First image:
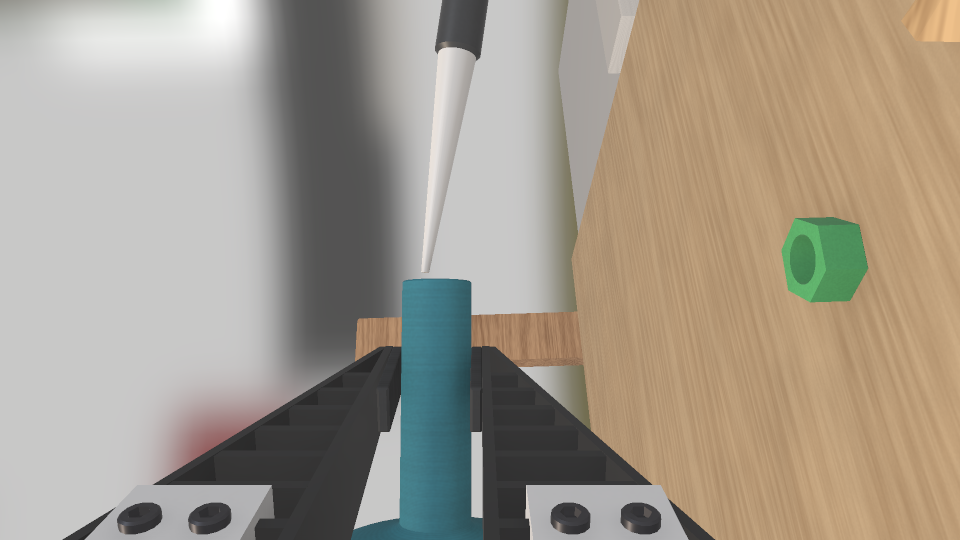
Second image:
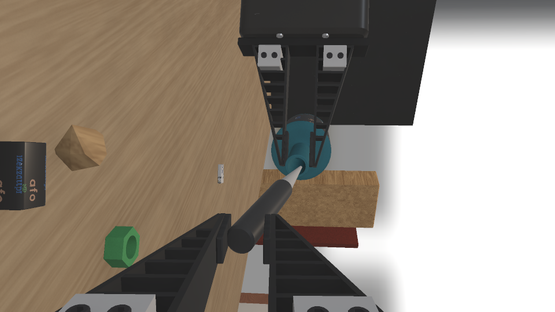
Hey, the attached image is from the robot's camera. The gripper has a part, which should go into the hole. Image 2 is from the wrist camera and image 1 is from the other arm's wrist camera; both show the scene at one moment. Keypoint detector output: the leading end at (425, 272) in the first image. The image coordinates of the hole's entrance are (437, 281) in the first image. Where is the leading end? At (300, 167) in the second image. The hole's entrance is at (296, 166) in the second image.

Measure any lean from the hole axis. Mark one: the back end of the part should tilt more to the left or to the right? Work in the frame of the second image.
right
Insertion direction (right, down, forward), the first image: [0.00, 1.00, -0.10]
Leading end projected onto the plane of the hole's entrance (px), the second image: (300, 166)
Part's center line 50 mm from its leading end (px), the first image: (454, 73)
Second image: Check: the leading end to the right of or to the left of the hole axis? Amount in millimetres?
Right, 2.9 mm
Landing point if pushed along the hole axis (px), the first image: (425, 281)
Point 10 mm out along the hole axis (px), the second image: (295, 169)
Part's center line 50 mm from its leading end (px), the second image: (284, 186)
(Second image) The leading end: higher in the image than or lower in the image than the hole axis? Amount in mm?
0.0 mm
